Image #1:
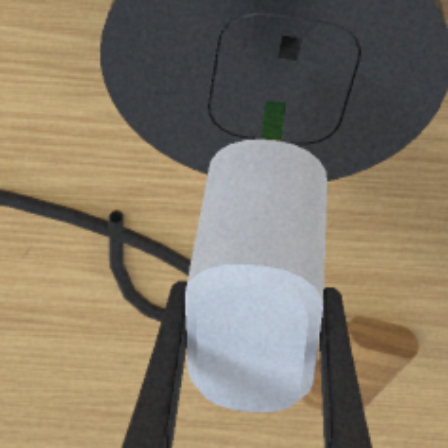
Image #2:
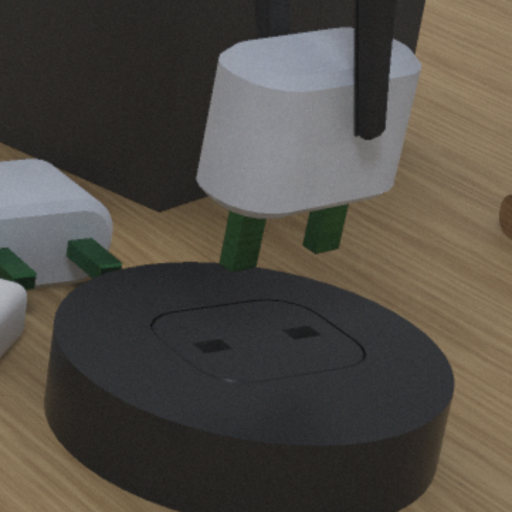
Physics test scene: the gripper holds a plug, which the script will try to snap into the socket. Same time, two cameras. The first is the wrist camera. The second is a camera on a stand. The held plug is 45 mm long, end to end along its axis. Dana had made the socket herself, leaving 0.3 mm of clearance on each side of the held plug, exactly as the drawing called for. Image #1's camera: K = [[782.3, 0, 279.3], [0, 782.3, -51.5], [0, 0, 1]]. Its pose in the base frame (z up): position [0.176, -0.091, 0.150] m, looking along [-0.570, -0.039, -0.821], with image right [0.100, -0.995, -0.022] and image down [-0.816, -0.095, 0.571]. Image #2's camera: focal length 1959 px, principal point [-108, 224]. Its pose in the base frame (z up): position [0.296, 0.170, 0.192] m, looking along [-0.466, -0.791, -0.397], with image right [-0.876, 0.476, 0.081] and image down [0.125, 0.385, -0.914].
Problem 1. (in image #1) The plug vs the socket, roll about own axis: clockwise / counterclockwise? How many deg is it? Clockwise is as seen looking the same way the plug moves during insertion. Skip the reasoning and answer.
Counterclockwise, 7°
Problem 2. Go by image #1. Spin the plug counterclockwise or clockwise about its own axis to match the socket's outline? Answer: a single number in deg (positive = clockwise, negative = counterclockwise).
+7
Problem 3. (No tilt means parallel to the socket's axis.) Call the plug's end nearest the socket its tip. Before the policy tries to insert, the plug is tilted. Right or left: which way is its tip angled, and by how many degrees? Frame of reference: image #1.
Right, 3 degrees
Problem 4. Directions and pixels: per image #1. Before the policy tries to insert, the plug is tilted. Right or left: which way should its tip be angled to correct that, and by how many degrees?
Left, 3 degrees
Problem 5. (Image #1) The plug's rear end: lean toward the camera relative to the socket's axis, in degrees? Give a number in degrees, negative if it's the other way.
+1
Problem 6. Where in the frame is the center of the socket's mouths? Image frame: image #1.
[282, 83]
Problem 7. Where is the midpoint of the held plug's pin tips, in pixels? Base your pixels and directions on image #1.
[272, 147]
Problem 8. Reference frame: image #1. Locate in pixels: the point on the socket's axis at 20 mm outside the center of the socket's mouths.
[280, 150]
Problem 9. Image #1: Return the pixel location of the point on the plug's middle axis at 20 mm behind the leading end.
[264, 227]
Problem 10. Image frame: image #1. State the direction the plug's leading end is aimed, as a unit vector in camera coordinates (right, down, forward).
[0.08, -0.56, 0.83]
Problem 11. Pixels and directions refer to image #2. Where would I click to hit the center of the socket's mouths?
[257, 339]
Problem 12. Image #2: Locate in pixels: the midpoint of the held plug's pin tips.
[279, 257]
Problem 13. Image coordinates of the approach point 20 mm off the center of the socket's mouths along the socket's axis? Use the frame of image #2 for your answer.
[273, 250]
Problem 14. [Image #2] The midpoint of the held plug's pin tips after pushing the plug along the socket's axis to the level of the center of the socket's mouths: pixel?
[264, 342]
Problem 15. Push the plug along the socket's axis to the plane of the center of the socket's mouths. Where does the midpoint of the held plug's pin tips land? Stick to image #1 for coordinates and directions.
[275, 84]
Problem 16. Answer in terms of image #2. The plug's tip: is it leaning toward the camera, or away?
away
